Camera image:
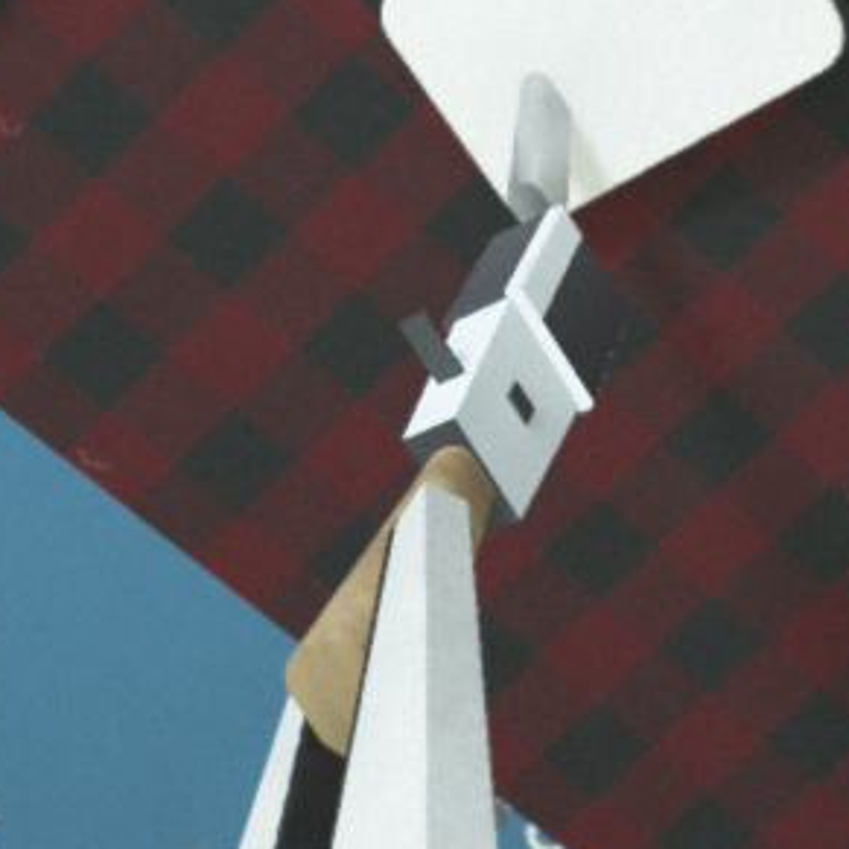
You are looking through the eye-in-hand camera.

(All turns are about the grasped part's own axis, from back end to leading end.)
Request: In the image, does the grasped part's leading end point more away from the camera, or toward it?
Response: away
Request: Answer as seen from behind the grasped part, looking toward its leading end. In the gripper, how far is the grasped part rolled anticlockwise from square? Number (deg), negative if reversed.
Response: -28.5
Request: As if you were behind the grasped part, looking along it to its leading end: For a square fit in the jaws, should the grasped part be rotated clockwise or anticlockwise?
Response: anticlockwise
